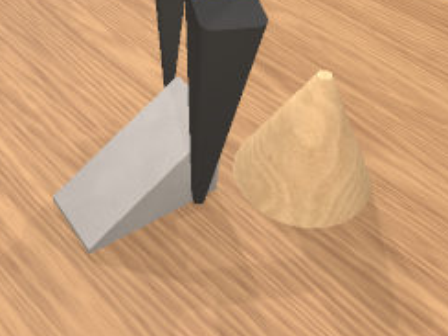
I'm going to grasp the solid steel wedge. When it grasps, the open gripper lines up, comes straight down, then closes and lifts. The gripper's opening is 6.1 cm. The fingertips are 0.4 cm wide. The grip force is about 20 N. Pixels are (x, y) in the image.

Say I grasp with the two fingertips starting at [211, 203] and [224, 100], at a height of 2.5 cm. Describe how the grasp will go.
It slips out as the fingers close.
